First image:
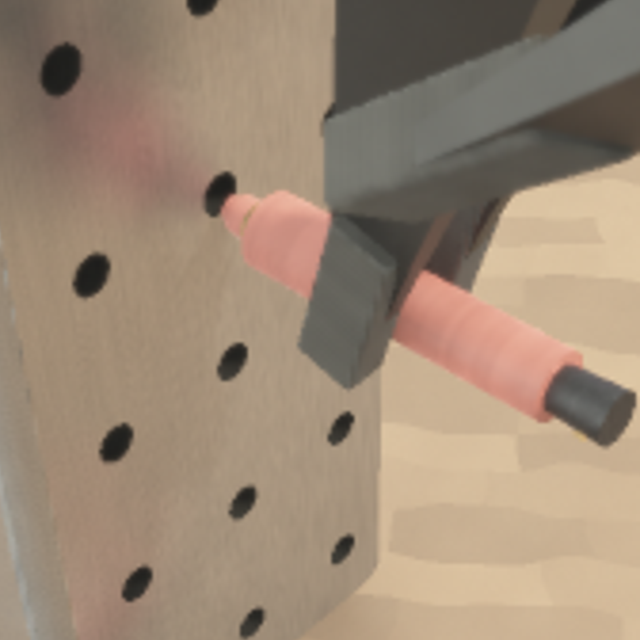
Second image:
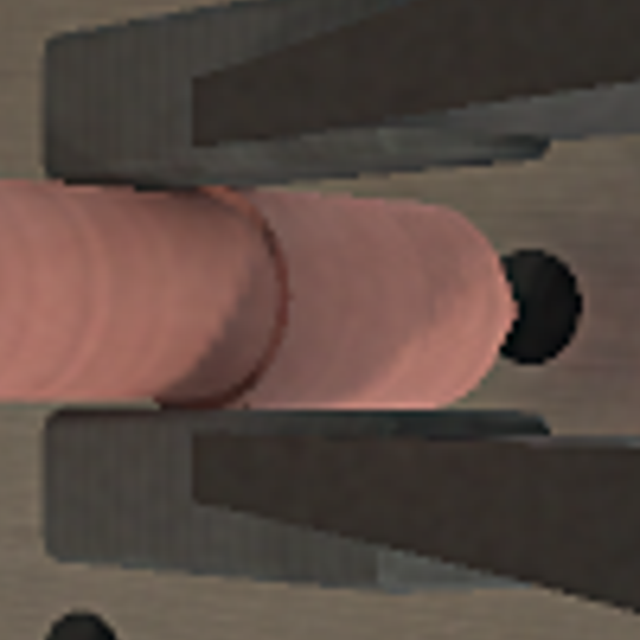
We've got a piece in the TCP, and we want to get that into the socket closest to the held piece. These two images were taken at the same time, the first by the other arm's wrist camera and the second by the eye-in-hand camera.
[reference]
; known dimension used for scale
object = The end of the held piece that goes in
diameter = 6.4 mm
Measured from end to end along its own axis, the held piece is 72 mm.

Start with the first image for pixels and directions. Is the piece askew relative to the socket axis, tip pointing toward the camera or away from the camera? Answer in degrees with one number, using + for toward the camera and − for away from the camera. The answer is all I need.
0

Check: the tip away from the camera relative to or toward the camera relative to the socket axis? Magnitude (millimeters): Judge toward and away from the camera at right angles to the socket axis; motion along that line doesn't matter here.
Away, 1.6 mm

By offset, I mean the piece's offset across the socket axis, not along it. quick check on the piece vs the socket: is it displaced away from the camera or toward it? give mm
away from the camera, 1.6 mm

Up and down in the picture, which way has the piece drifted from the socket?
Down
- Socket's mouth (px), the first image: [220, 194]
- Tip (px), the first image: [230, 208]
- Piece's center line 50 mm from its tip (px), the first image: [485, 347]
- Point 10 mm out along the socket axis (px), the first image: [267, 219]
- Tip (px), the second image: [486, 309]
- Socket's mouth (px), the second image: [529, 307]
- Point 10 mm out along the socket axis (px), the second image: [447, 303]
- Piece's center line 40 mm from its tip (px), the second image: [95, 293]
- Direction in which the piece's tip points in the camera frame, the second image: [0.63, 0.00, 0.77]
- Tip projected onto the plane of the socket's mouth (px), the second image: [501, 310]
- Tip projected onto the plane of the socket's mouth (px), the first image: [222, 203]

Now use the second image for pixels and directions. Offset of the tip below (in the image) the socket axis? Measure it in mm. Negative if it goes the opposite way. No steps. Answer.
0.3
